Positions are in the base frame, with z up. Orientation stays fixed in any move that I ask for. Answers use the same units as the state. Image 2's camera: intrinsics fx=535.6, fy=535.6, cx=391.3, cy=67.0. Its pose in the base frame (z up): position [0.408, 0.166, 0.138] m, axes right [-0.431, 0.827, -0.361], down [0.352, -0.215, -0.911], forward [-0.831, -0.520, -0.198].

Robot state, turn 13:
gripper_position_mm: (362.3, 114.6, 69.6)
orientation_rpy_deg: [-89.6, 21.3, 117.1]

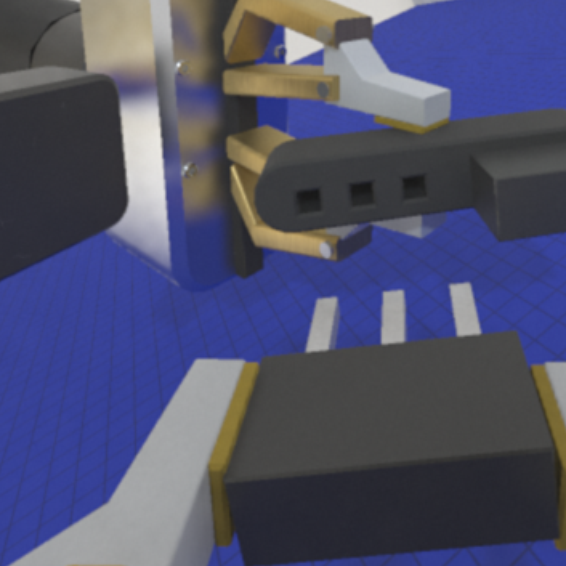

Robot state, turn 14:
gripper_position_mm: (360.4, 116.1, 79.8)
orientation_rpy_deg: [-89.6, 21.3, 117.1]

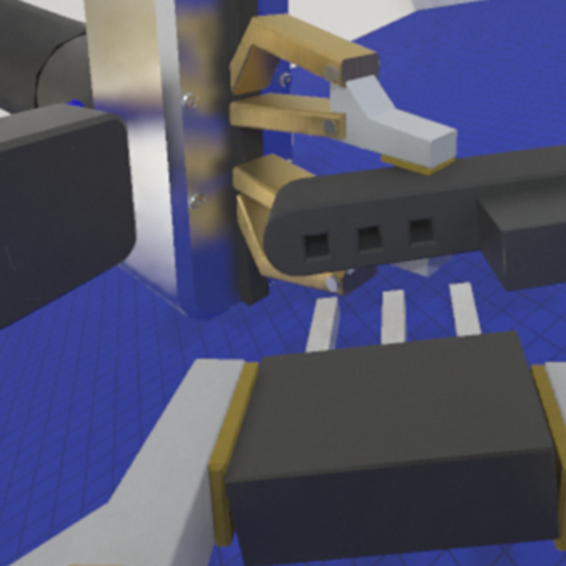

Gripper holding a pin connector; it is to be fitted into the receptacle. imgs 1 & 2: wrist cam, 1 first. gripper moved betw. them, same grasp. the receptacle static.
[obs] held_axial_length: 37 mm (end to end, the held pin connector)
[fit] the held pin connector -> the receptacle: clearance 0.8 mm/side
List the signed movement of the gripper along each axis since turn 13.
(-1.9, 1.5, 10.2)
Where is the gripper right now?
(360.4, 116.1, 79.8)
